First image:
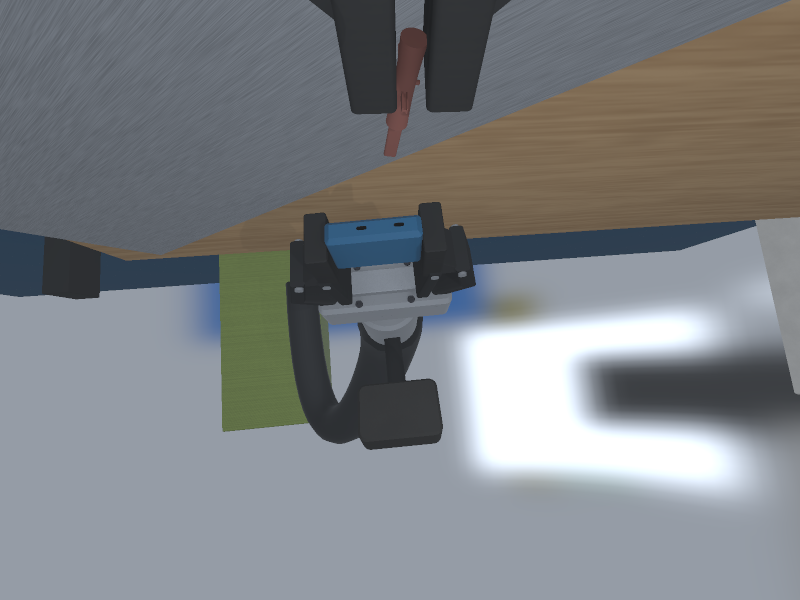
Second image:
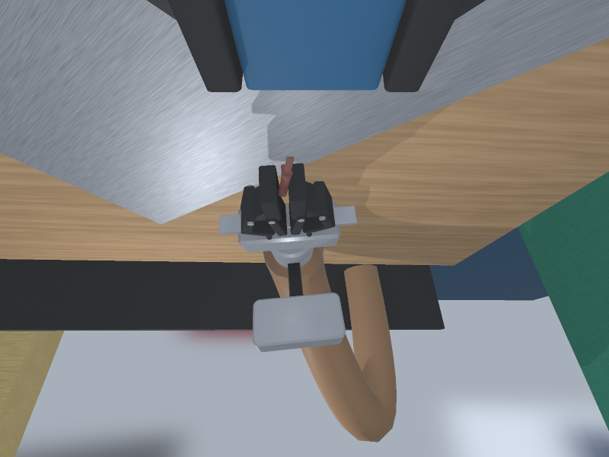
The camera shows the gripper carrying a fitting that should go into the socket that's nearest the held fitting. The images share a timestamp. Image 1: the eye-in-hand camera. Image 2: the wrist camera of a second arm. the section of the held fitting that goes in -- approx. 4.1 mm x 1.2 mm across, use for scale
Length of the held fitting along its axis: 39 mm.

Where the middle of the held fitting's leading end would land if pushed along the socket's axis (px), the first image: (394, 226)
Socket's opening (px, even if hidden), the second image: (278, 81)

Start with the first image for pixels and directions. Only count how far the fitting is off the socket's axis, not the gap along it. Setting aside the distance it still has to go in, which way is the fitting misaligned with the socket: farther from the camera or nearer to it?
Nearer

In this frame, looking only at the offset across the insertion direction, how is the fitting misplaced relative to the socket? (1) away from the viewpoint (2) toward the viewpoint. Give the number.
2

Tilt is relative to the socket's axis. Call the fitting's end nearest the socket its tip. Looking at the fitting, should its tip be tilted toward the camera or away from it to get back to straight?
toward
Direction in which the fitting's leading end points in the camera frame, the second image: [0.18, -0.35, -0.92]
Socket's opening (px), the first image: (398, 224)
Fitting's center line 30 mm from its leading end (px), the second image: (283, 186)
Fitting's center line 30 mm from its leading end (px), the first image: (407, 72)

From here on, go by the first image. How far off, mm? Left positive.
2.0 mm

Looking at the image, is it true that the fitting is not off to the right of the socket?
Yes
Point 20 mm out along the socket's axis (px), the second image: (282, 121)
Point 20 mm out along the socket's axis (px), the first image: (397, 198)

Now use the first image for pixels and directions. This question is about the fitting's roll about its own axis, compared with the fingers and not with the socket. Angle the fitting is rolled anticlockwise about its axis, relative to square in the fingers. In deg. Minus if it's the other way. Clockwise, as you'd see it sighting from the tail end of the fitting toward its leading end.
0
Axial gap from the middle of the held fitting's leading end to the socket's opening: 46.0 mm

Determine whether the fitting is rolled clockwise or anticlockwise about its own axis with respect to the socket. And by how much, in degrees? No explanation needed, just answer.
Clockwise, 5 deg

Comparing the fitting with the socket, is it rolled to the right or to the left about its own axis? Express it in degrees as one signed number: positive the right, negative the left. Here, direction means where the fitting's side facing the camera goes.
-5
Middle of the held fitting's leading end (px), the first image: (389, 154)
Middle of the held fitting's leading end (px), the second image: (290, 157)
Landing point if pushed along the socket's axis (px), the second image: (283, 83)

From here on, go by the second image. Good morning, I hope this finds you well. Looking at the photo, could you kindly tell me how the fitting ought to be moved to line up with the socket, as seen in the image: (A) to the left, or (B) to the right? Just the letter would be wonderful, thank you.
A

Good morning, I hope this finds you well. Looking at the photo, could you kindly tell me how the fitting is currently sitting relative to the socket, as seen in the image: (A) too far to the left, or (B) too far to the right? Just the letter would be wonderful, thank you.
B
